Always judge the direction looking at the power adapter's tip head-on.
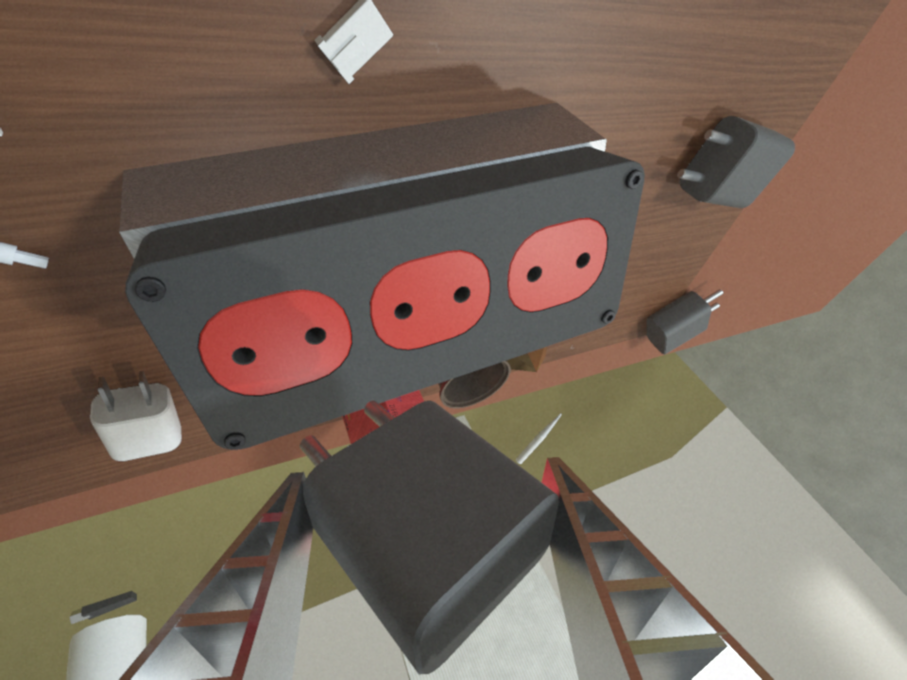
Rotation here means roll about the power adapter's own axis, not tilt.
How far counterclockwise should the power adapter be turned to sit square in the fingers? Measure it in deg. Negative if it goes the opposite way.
2
